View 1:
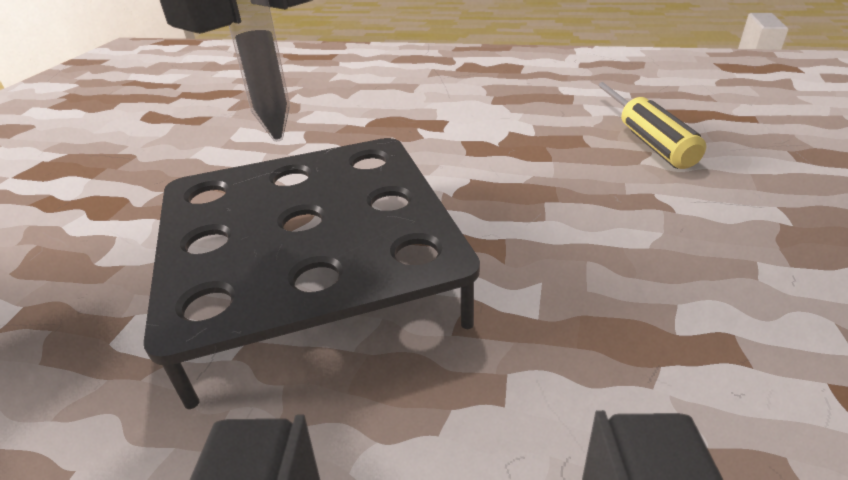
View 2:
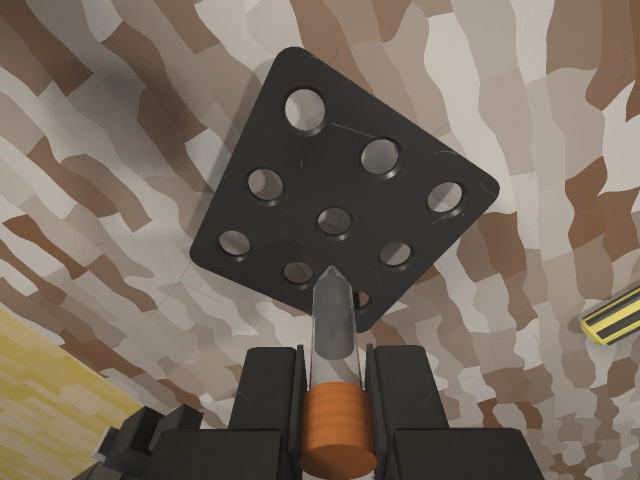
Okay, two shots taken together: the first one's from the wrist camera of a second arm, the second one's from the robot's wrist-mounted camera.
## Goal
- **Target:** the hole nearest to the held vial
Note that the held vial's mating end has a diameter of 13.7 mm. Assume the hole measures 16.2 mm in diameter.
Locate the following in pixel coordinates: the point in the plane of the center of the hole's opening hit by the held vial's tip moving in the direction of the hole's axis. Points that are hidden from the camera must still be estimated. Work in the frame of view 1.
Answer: (297, 219)
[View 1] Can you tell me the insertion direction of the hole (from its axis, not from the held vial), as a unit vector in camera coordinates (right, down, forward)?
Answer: [0.05, 0.80, 0.60]
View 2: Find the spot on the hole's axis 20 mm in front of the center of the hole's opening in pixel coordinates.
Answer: (335, 247)
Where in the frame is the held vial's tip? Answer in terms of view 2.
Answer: (331, 269)
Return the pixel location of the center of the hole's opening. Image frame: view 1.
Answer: (301, 217)
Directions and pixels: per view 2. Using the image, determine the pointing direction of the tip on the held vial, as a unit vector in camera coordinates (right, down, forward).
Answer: [0.01, -0.54, 0.84]
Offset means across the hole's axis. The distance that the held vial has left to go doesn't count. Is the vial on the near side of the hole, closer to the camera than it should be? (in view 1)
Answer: Yes
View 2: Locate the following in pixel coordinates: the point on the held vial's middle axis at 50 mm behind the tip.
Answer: (335, 389)
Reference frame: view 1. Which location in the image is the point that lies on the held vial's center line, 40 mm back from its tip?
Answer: (251, 25)
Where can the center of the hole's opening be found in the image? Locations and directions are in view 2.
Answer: (334, 224)
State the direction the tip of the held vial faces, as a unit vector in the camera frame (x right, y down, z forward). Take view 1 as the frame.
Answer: [0.05, 0.80, 0.60]
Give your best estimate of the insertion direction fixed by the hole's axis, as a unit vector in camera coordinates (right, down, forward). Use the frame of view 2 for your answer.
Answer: [0.02, -0.53, 0.85]
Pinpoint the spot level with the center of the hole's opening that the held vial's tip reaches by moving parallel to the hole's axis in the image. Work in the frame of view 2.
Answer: (330, 224)
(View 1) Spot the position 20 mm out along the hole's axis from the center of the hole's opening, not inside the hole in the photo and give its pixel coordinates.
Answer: (291, 174)
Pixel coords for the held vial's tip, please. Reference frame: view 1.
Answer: (278, 139)
